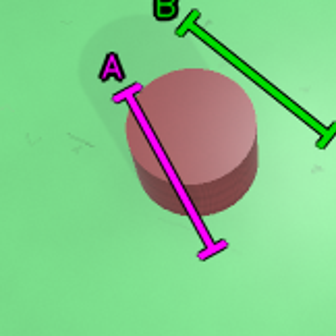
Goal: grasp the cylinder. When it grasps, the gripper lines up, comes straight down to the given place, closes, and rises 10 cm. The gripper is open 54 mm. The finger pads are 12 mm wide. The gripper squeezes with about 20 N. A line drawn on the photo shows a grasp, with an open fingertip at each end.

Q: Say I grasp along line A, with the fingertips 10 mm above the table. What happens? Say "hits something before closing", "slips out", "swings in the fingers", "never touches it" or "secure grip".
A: secure grip
